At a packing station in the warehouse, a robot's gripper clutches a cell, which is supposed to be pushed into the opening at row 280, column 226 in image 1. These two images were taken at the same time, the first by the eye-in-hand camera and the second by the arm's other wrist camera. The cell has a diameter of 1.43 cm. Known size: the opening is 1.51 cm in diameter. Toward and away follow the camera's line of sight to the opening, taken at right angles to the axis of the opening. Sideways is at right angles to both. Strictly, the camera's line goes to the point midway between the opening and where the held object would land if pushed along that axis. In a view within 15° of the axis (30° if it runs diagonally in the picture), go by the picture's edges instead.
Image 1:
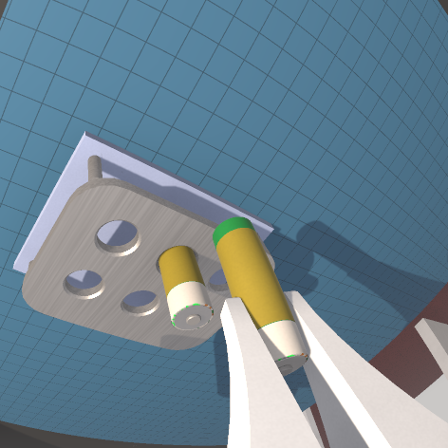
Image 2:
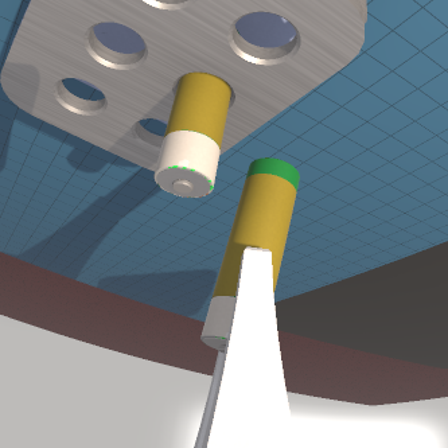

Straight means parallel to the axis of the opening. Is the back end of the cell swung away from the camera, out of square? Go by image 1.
Yes
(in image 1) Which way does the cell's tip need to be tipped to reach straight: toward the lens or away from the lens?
Away from the lens, by 5°.
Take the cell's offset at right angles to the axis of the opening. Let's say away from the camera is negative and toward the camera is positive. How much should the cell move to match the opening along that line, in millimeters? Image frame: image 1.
-35.3 mm
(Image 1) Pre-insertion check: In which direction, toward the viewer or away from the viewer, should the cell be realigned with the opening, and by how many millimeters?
Away from the viewer, 35.3 mm
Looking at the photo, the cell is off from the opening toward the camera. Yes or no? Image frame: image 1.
Yes
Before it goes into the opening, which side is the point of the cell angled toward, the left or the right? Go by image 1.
It's angled toward the right.
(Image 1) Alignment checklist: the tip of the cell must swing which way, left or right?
left
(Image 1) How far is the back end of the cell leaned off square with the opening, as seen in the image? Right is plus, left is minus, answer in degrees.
-3°
